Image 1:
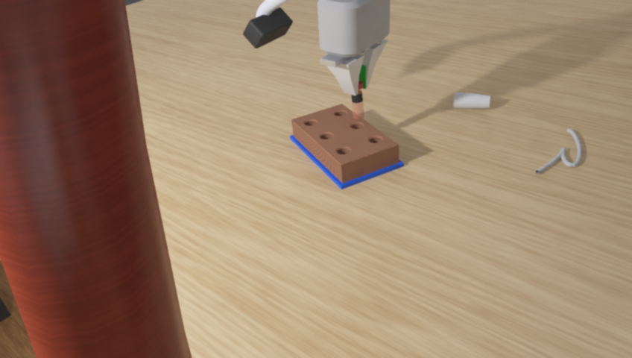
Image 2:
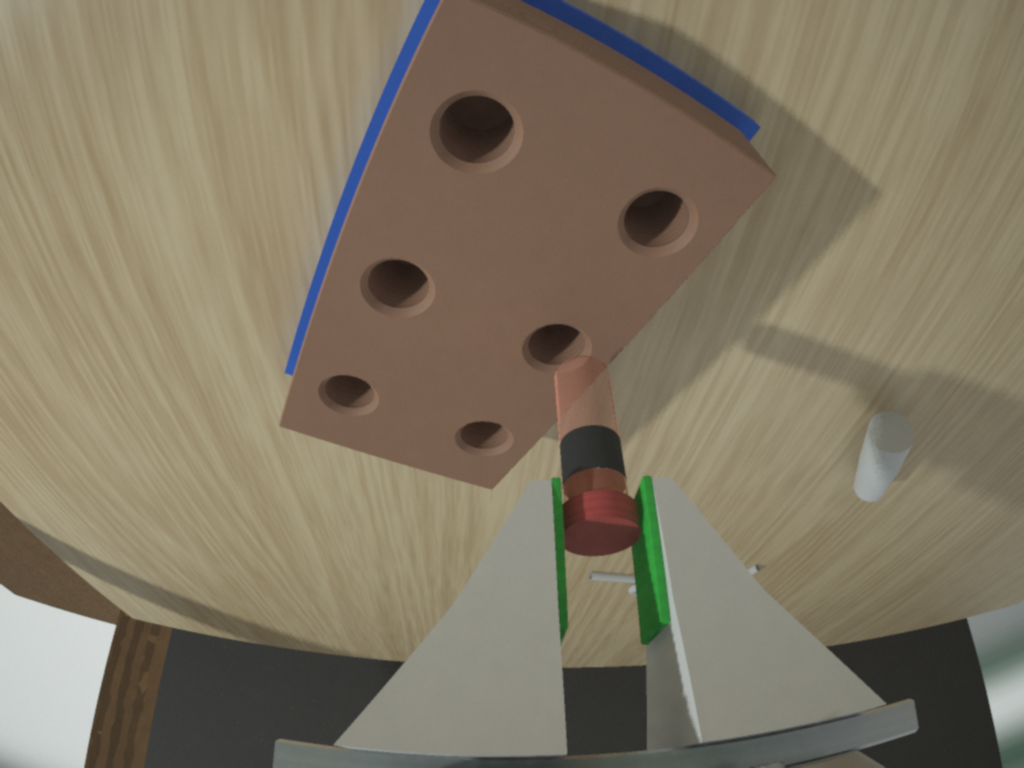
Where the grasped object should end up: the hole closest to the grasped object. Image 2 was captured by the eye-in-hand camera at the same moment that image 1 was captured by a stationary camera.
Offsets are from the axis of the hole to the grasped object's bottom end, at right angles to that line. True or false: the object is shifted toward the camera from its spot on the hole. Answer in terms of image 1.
False

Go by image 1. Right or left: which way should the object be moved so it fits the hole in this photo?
left
